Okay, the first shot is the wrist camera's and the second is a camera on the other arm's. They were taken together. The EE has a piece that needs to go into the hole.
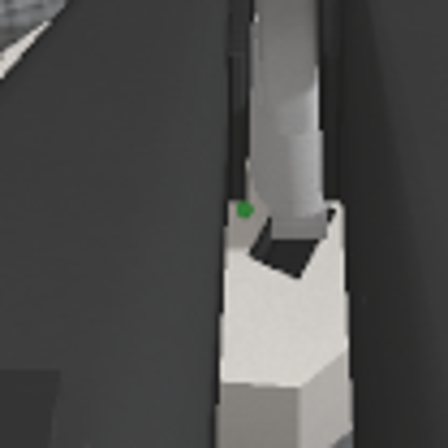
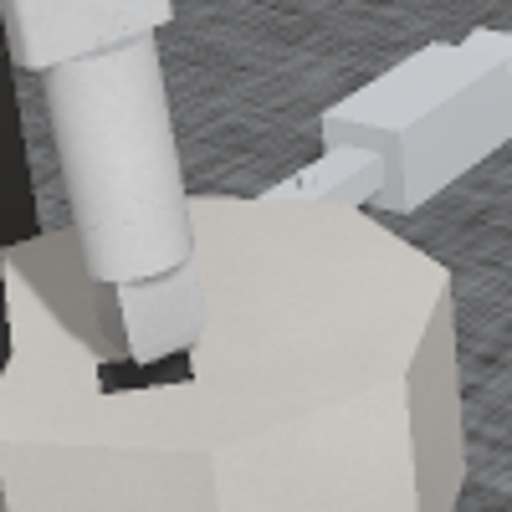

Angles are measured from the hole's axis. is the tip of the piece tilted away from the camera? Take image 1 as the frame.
yes

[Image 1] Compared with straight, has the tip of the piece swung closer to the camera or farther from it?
farther

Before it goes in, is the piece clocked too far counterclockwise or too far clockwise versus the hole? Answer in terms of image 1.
counterclockwise

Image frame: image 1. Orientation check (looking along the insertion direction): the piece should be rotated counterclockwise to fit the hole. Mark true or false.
False

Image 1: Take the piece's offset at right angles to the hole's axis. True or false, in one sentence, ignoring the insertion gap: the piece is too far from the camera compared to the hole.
True, it is too far from the camera.
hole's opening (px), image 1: (292, 233)
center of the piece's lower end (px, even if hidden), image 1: (300, 208)
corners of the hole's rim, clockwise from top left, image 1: (285, 186), (337, 210), (298, 281), (246, 256)
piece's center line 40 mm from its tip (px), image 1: (290, 34)
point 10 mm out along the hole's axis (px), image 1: (292, 192)
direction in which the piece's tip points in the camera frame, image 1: [0.04, 0.53, 0.85]
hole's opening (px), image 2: (145, 372)
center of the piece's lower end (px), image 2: (158, 345)
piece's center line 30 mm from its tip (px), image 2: (103, 86)
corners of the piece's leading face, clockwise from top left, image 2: (119, 351), (174, 325), (197, 339), (141, 365)
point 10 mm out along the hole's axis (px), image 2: (132, 290)
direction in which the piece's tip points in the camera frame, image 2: [0.10, 0.87, 0.49]
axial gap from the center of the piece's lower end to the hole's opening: 3.1 mm
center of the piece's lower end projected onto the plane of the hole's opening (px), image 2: (162, 370)
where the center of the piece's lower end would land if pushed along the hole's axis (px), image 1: (300, 221)
